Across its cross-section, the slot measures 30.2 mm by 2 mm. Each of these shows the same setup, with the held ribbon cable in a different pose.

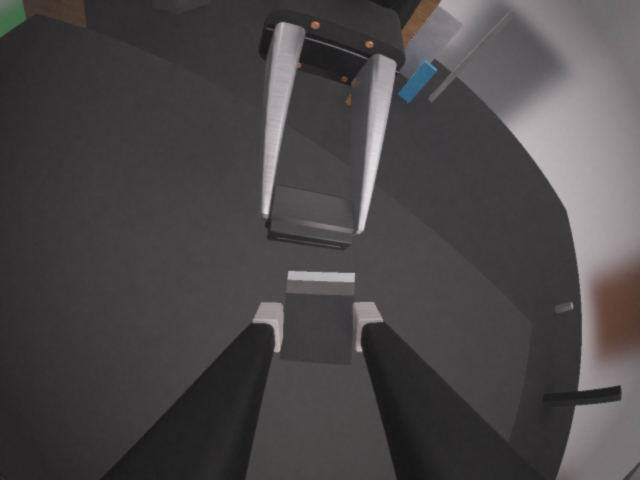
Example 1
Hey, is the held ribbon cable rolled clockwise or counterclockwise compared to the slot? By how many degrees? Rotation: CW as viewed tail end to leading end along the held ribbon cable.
Counterclockwise, 26 deg
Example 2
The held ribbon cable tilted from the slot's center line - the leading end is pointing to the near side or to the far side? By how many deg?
Far side, 1 deg
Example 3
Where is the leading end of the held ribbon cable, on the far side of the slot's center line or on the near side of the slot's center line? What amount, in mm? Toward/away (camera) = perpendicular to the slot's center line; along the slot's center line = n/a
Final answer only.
Far side, 3 mm
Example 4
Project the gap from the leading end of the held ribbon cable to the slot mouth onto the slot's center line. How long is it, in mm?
13 mm

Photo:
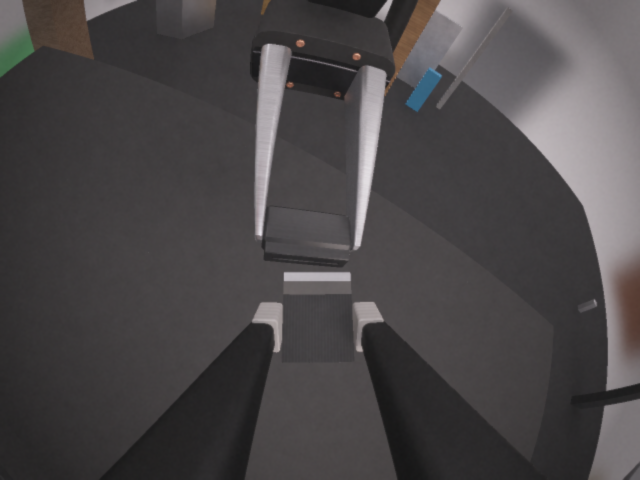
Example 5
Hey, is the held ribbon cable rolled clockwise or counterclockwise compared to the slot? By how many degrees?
Counterclockwise, 14 deg
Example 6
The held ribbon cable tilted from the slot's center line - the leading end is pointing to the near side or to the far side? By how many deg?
Far side, 1 deg
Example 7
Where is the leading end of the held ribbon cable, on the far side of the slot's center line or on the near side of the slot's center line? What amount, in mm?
Far side, 1 mm
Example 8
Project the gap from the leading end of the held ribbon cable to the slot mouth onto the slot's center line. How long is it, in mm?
5 mm

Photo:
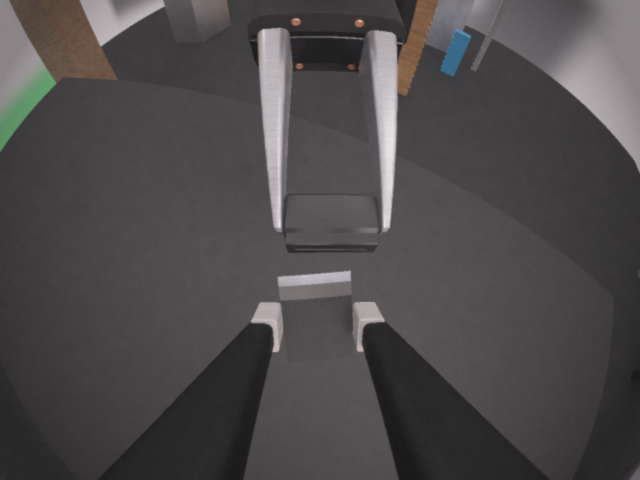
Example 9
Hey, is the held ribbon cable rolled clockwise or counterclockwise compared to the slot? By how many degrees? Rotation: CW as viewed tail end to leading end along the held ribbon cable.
0 deg
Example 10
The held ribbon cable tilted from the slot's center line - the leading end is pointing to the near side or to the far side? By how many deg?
Near side, 26 deg
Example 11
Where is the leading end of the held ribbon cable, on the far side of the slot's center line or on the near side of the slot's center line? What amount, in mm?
0 mm
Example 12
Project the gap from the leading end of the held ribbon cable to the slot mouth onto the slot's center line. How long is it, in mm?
11 mm

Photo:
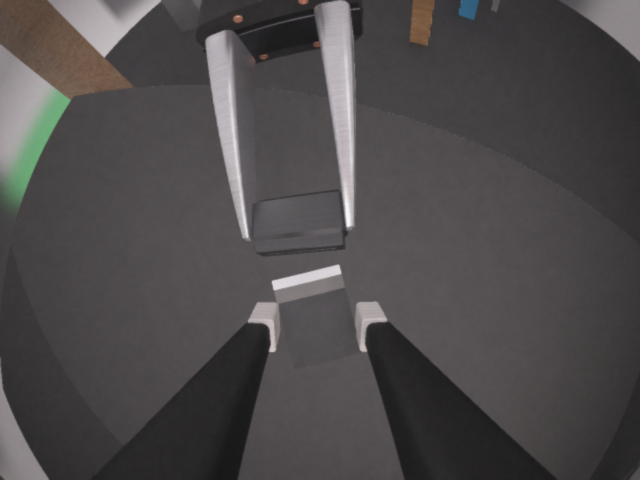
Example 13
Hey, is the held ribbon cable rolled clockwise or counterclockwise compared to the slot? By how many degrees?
Clockwise, 12 deg
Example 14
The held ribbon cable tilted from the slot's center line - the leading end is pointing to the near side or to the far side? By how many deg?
Near side, 1 deg
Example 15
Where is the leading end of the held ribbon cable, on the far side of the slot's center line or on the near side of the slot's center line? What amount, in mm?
Far side, 2 mm
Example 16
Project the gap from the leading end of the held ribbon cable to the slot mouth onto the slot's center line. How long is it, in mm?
9 mm
